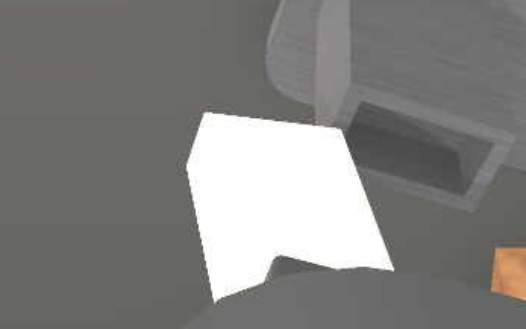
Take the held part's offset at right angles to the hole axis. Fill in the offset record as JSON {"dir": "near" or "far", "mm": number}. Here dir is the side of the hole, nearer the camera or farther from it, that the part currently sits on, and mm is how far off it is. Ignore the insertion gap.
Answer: {"dir": "near", "mm": 5.2}
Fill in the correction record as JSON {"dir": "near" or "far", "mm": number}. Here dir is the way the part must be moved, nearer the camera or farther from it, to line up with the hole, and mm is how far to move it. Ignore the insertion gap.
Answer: {"dir": "far", "mm": 5.2}
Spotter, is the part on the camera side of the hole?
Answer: Yes
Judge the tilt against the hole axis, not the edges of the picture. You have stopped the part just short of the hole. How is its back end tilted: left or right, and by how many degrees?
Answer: Right, 14°
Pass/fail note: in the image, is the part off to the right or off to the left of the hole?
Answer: Off to the left
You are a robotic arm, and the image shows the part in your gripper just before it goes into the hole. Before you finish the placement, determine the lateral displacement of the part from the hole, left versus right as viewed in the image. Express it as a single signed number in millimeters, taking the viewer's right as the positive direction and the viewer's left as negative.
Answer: -22.5 mm
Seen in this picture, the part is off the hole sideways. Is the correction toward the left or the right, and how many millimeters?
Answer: Toward the right, 22.5 mm
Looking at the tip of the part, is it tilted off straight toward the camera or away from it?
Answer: Toward
